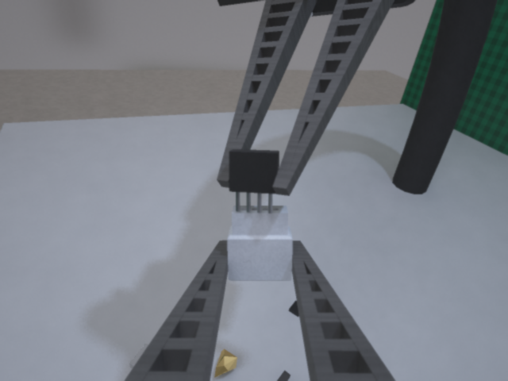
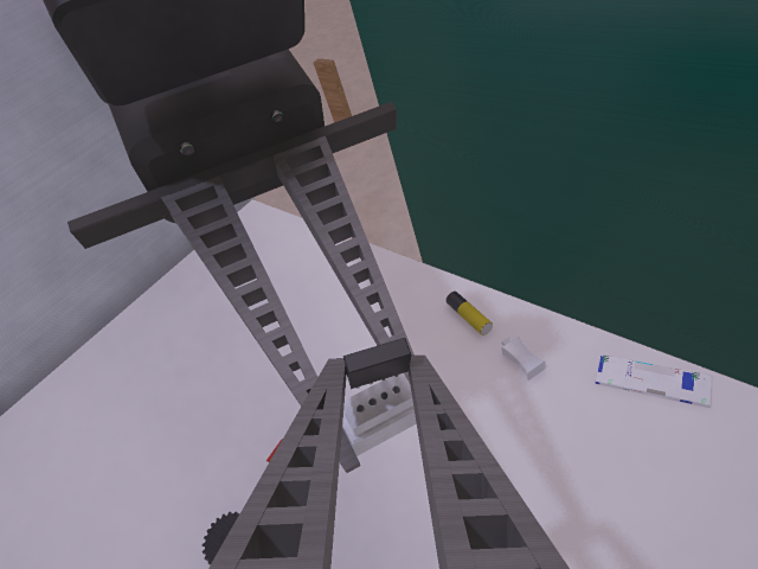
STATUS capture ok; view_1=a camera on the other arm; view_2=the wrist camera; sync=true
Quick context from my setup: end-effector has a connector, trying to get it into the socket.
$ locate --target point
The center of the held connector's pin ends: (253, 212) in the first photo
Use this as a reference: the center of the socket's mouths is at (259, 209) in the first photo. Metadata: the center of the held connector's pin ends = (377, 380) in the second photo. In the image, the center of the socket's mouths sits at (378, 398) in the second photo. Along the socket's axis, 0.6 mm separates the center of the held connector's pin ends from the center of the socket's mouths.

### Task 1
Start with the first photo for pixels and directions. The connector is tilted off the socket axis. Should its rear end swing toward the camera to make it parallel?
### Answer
Yes
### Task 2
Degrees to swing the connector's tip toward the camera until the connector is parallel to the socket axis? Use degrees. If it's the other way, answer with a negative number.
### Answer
-3
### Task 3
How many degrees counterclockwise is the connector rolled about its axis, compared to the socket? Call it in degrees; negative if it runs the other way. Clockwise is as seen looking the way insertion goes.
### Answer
-10
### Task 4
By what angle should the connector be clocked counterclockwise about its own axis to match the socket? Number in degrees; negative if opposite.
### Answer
10
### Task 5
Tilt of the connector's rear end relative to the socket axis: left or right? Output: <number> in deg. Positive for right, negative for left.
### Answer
1
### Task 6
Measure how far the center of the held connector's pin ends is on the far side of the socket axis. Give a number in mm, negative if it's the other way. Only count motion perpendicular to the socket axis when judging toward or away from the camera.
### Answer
-4.4
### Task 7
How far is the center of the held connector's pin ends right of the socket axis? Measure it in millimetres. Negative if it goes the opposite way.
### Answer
-2.0
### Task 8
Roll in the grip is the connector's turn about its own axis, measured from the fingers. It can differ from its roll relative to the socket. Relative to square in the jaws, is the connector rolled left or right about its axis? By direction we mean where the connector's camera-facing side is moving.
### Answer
Right
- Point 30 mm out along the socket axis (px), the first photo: (259, 117)
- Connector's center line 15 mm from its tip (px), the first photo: (254, 165)
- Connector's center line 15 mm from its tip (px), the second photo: (377, 361)
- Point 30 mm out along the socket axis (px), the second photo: (376, 353)
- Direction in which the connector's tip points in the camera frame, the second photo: [-0.01, 0.46, 0.89]
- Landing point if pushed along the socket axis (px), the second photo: (377, 380)
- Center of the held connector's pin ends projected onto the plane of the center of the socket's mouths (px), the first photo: (253, 213)
